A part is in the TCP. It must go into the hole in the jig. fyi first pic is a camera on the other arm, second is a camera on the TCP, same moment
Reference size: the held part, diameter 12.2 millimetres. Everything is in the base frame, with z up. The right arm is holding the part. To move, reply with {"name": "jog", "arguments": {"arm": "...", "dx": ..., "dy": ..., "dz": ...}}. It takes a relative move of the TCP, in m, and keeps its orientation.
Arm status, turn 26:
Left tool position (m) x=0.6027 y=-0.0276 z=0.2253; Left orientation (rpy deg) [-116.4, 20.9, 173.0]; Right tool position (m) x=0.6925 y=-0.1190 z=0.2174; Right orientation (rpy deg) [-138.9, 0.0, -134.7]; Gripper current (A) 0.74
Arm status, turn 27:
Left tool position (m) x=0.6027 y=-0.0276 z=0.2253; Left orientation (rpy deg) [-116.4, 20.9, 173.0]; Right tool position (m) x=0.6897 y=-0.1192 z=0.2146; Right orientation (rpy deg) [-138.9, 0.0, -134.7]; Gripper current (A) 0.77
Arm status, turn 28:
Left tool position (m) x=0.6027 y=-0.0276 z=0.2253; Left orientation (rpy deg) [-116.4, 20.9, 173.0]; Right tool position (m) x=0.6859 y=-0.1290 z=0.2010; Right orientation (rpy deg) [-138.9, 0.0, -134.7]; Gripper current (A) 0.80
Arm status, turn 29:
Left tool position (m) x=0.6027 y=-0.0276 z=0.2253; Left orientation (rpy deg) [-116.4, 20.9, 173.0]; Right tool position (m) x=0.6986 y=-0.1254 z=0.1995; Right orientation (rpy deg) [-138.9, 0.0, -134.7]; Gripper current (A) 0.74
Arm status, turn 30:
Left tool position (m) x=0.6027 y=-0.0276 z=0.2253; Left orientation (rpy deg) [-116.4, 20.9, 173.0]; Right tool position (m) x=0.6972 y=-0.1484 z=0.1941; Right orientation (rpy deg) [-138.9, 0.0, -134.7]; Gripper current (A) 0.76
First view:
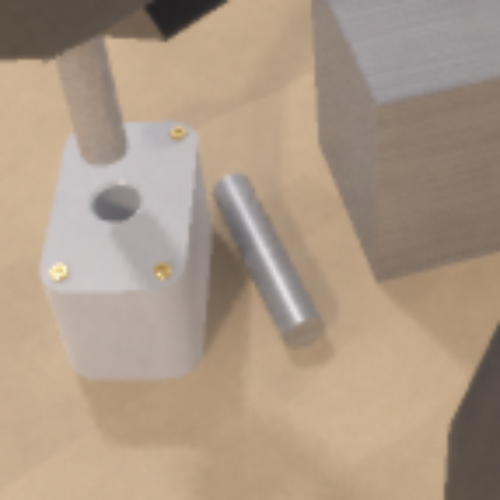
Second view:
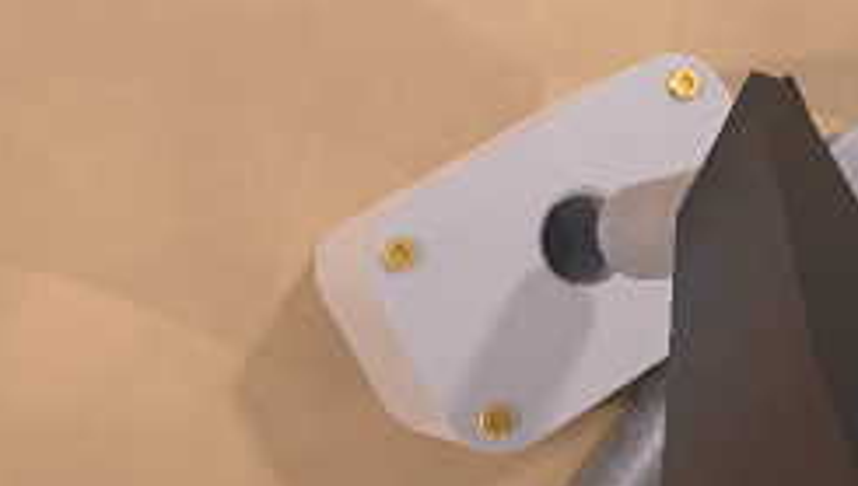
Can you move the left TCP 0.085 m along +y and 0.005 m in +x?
{"name": "jog", "arguments": {"arm": "left", "dx": 0.0050, "dy": 0.0850, "dz": 0.0000}}
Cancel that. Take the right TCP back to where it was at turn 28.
{"name": "jog", "arguments": {"arm": "right", "dx": -0.0113, "dy": 0.0194, "dz": 0.0069}}
